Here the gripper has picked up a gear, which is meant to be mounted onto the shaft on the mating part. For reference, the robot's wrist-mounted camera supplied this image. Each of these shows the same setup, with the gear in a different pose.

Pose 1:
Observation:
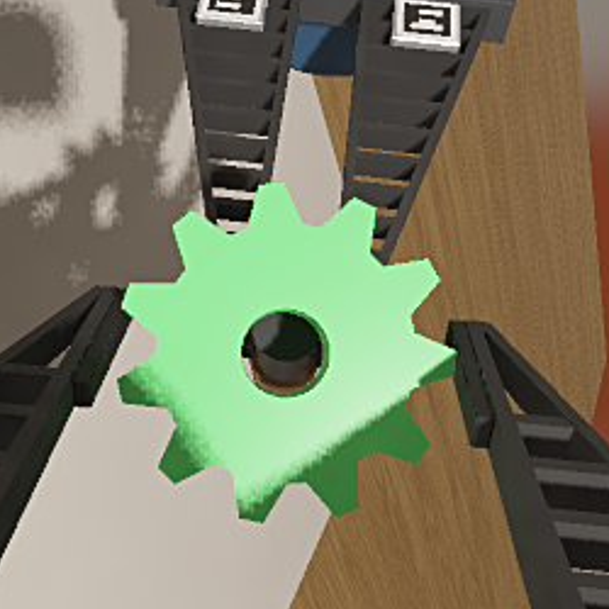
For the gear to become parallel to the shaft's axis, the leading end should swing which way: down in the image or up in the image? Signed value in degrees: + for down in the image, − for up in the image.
6.4
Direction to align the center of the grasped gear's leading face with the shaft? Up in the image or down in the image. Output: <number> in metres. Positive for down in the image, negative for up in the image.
-0.0053
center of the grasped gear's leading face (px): (282, 352)
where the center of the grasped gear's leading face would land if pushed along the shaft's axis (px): (281, 359)

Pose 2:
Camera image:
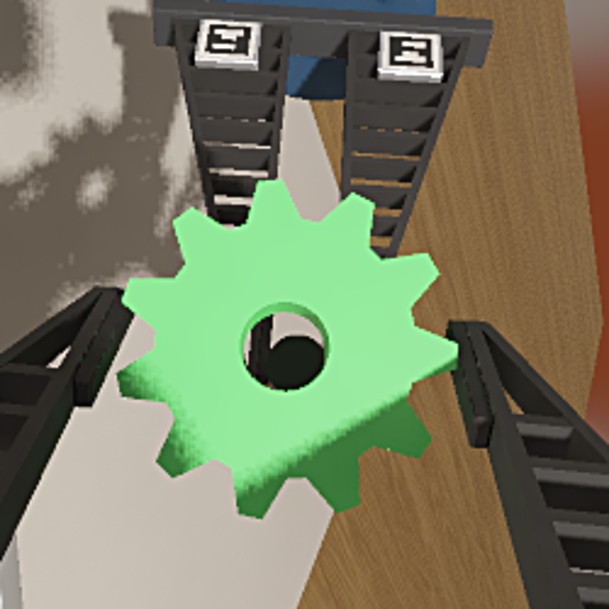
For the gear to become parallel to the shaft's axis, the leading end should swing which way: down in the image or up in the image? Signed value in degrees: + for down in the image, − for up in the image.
0.0
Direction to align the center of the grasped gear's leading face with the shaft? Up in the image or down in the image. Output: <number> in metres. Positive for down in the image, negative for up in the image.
0.0001
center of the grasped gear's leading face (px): (284, 353)
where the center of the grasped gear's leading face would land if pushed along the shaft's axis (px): (283, 365)

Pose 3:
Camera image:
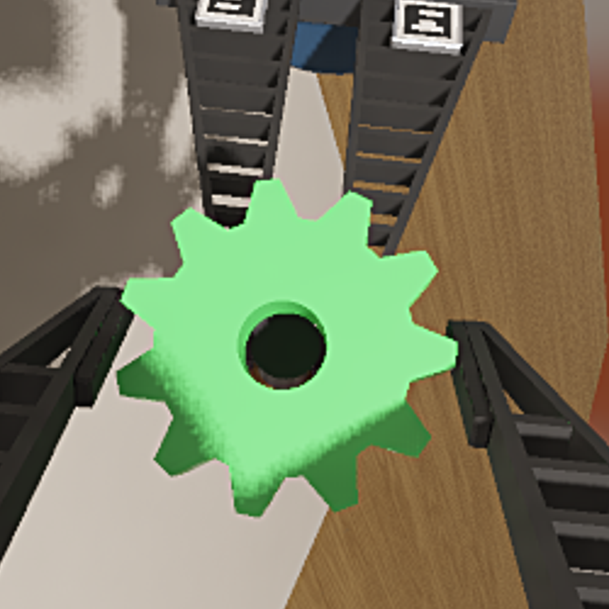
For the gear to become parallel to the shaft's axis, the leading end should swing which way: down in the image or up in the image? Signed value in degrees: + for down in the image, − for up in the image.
-1.2
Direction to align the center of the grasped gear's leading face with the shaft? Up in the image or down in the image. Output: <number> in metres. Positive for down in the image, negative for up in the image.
-0.0024
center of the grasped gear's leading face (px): (285, 353)
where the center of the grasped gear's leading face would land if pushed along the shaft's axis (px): (285, 358)

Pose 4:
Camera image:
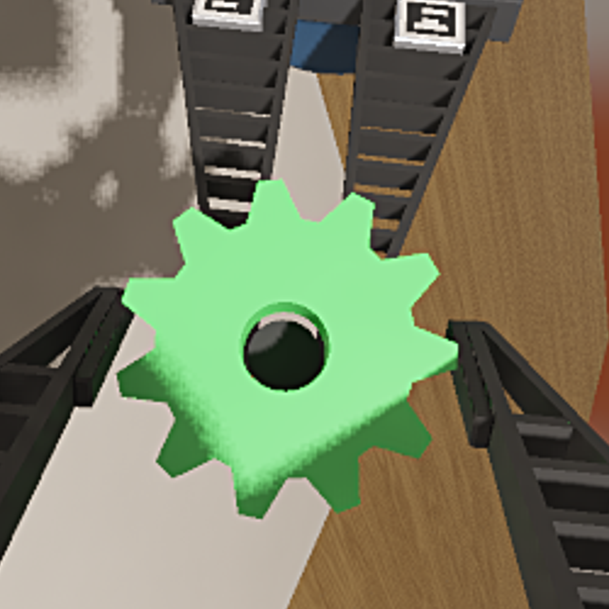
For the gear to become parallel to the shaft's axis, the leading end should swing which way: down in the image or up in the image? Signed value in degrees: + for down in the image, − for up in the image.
0.0
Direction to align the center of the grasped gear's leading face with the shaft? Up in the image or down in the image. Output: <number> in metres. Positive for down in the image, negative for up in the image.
0.0000
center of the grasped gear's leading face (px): (284, 353)
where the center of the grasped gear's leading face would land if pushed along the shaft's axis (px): (284, 356)
